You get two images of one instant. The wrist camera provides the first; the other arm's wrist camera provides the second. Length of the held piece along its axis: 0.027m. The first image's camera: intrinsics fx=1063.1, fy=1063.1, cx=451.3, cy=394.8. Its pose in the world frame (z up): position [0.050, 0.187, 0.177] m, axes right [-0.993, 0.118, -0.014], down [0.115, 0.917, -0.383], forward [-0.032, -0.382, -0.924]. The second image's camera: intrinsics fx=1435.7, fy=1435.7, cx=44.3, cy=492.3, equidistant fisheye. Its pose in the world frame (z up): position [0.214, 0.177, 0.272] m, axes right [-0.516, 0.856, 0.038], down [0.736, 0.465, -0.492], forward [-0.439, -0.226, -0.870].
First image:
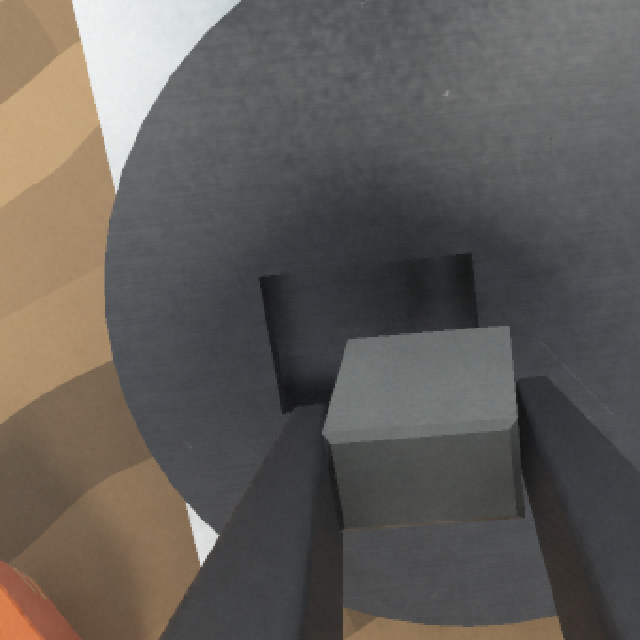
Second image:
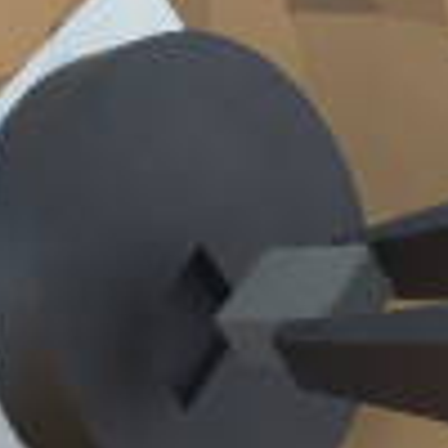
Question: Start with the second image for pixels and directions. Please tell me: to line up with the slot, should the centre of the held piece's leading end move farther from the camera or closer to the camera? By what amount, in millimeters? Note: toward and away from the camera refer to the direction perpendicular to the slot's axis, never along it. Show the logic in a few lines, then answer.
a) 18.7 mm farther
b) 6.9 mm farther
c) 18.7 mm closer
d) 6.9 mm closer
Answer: The second image: leading end at (252, 307), slot at (194, 326)
The first image: leading end at (433, 373), slot at (374, 335)
Let g be the gap along the axis, d the offset away from the second image's camera, and s the offset downward in the second image
s ≈ -2.6 mm
In the second image it looks 11.6 mm out along the axis: 0.73 g + 0.68 d = 11.6
In the first image it looks 7.2 mm across the axis (right is positive): 0.84 d - 0.54 s = 7.2
Solving: g = 9.5 mm, d = 6.9 mm
So: d
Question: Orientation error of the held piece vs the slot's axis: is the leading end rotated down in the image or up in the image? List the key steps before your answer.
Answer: Leading end at (252, 307)
20 mm back along its center line: (330, 305)
If it were straight, that would be at (335, 298)
The difference has a component of 7.1 px down in the image
At about 5.49 px/mm, that's 7.1 / 5.49 = 1.3 mm
Its tail end leans asin(1.3 / 20) = 4° that way, so its leading end points up in the image
So: up
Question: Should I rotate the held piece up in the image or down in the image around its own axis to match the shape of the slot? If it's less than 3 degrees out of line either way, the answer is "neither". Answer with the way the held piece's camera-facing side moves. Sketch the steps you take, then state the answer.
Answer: Across its leading end, its midline runs from (239, 287) to (265, 326)
Matched to the slot, that would run from (240, 287) to (265, 326)
So it's rolled about 0°
So: neither
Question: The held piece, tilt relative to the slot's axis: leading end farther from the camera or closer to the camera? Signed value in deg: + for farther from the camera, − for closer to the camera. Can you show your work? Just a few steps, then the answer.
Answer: If it were straight, the held piece would be seen about 49° from end-on
It's seen about 45° from end-on
Its tail end leans 49 - 45 = 4° closer to the camera, so its leading end points farther from the camera
So: 4
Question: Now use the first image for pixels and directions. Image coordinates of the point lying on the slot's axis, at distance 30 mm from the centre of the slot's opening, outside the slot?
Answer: (378, 436)
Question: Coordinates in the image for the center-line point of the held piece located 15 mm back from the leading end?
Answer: (429, 427)
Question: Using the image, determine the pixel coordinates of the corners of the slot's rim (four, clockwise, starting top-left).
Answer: (258, 276), (472, 252), (484, 390), (282, 414)
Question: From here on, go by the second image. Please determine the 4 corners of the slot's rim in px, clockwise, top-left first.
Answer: (201, 242), (250, 316), (186, 413), (132, 338)
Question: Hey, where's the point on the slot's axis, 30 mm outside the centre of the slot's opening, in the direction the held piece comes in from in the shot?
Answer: (315, 314)
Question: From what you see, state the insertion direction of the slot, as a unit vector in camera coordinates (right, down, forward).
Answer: [-0.65, -0.01, 0.76]
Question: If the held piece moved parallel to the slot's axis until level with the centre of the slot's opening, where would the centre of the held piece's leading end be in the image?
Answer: (216, 311)
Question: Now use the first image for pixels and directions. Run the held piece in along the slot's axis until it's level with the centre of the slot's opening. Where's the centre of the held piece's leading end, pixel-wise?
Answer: (429, 345)
